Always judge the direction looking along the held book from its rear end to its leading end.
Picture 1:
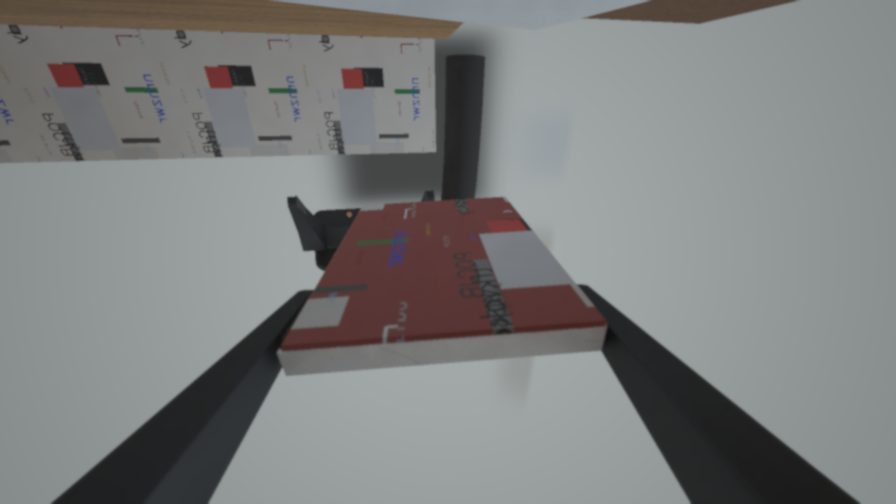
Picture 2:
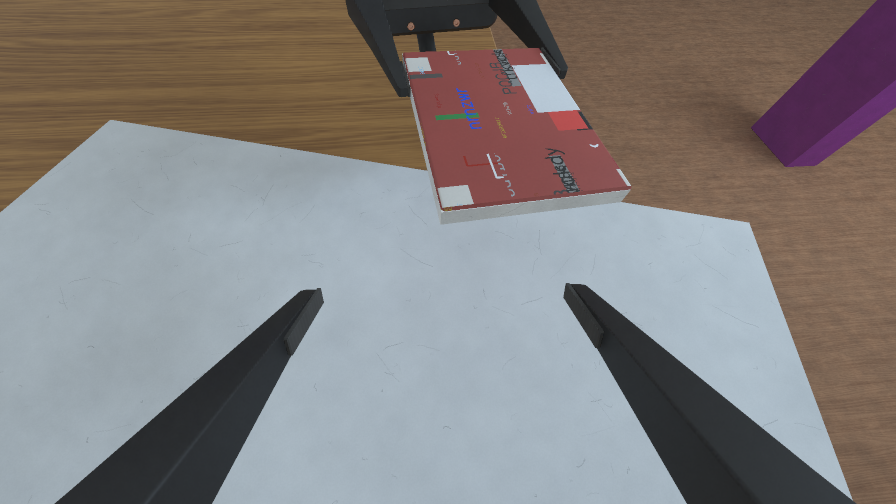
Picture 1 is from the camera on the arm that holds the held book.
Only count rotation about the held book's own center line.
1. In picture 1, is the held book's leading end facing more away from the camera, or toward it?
Away
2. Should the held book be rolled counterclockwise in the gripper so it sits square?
No
